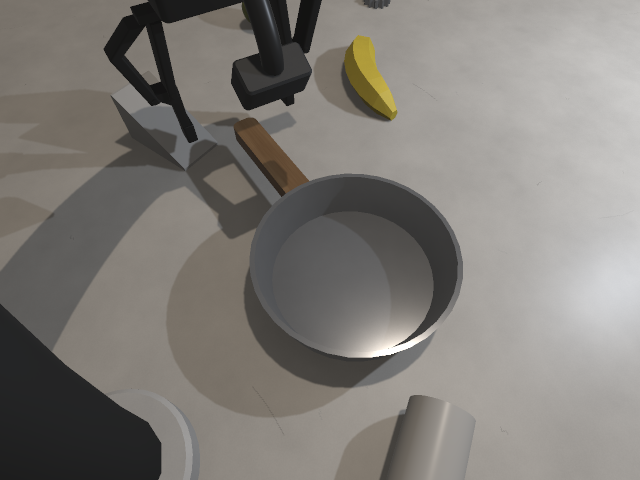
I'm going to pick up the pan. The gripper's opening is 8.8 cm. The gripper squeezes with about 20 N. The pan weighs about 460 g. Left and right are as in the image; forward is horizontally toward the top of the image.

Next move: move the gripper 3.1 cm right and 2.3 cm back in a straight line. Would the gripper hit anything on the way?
No.
